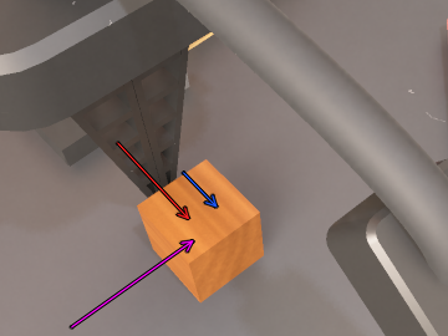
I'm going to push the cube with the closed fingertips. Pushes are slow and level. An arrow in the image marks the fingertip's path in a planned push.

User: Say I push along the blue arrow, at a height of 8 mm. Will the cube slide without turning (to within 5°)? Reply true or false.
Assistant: false
